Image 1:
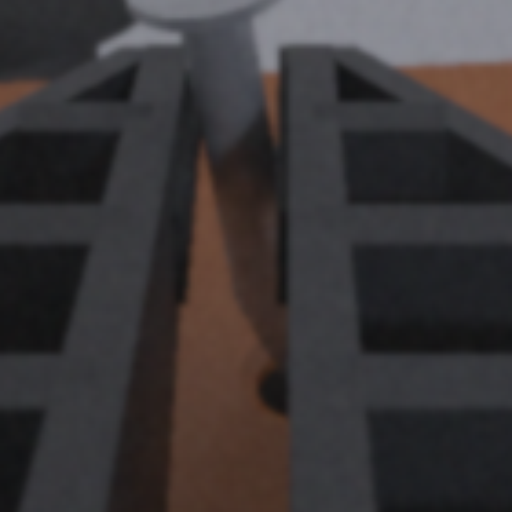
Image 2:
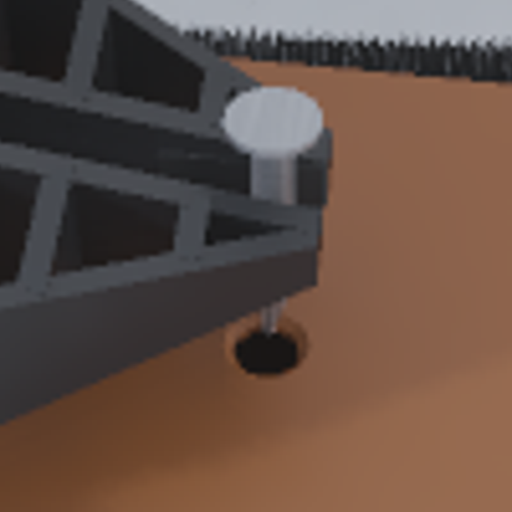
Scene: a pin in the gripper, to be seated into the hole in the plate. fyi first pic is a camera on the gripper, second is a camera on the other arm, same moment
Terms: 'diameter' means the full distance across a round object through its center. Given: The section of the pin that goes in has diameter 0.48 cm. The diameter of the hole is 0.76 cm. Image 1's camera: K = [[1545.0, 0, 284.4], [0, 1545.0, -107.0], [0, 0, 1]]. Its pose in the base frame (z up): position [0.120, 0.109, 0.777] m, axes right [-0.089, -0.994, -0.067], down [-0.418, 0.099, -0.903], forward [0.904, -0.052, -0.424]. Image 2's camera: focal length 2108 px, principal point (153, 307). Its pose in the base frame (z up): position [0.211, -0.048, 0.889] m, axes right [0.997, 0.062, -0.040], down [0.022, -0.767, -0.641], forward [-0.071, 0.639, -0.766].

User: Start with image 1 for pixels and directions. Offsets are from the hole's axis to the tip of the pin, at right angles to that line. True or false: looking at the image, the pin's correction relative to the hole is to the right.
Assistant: True
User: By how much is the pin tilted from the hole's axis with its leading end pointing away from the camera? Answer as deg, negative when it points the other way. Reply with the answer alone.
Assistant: 0
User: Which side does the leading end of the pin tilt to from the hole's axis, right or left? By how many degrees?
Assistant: 5° right
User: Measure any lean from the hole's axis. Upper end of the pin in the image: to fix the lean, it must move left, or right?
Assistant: right
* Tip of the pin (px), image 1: (282, 369)
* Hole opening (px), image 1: (307, 371)
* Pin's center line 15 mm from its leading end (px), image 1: (250, 200)
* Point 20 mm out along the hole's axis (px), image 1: (288, 139)
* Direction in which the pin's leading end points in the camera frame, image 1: [0.15, 0.90, 0.42]
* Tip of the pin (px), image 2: (269, 332)
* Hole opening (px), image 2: (266, 344)
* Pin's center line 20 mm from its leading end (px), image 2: (271, 206)
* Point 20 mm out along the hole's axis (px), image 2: (266, 229)
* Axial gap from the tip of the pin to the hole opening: 0.2 mm
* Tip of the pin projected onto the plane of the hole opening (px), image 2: (269, 333)
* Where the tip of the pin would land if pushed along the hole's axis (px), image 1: (283, 371)
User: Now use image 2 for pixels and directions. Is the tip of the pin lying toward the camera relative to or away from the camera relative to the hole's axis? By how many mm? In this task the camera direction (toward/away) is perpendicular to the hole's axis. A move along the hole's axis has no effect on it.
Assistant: 1.7 mm away
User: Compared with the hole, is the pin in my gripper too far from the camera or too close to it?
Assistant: It's too far from the camera.
